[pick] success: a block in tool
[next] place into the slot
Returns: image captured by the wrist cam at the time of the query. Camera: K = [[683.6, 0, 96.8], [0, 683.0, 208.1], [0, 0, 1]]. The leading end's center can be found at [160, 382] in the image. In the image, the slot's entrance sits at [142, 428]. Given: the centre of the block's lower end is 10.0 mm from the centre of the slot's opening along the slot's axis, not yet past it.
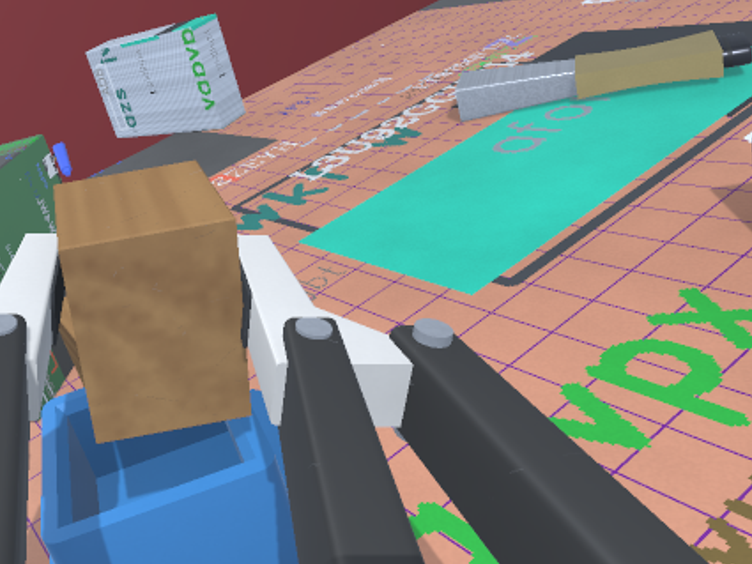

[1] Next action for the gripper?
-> Swing the block's top 11 deg left and 6 deg farther from the camera, pivoting on its leading end. Shift the block 6.6 mm left and 3.1 mm farther from the camera. Then push it straight in.
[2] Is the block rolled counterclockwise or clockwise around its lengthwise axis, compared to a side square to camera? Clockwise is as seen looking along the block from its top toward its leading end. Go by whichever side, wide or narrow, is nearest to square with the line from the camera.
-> Counterclockwise
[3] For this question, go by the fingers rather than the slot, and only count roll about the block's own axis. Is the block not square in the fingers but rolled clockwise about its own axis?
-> No
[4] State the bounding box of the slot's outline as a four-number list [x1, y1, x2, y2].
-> [63, 358, 241, 516]
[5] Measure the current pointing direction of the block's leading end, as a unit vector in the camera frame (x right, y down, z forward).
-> [0.15, 0.91, 0.40]
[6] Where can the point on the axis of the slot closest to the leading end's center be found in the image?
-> [124, 387]
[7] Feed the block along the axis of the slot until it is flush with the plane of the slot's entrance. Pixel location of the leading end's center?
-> [177, 424]
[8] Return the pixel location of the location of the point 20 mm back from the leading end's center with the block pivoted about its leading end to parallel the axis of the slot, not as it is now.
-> [124, 291]
